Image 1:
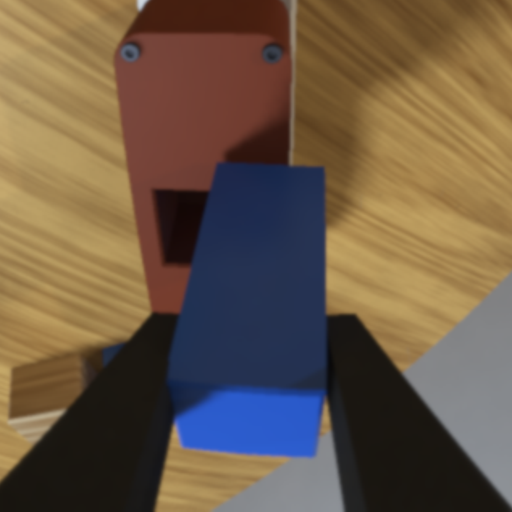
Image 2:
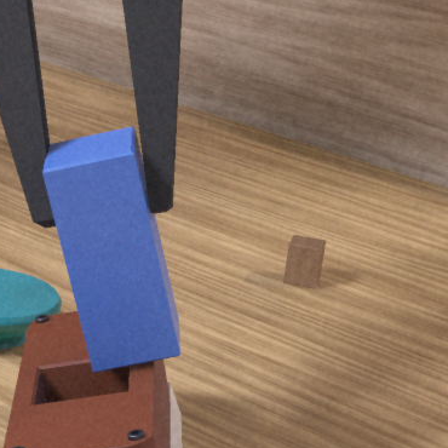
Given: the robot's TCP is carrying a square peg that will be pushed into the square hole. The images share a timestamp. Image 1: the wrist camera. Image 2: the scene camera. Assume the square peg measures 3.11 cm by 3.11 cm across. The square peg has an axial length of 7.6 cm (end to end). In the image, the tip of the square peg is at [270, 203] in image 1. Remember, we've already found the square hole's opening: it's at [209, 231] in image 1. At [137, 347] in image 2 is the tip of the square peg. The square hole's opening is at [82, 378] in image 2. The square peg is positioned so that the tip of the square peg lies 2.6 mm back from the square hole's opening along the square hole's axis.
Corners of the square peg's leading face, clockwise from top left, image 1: [220, 162], [321, 167], [316, 239], [224, 235]
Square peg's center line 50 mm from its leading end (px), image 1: [256, 334]
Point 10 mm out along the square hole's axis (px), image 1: [206, 252]
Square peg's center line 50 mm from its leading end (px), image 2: [106, 218]
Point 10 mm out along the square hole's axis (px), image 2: [77, 352]
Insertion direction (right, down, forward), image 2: [0.16, 0.92, 0.35]
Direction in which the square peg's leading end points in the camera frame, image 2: [0.21, 0.90, 0.38]
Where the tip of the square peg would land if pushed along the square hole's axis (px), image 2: [138, 354]
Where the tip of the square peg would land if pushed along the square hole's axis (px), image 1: [270, 198]
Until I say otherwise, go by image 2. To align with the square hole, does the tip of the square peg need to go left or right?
Left
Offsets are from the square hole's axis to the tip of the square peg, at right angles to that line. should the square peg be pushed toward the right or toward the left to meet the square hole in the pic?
toward the left
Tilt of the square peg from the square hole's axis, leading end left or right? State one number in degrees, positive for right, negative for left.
3
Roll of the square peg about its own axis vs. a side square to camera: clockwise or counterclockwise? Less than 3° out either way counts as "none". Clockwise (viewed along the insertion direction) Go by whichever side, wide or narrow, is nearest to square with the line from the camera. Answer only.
Clockwise
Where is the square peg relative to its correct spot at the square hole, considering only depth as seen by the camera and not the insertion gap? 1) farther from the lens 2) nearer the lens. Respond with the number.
1
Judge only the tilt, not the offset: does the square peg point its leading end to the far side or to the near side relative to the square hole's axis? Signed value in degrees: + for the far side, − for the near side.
1
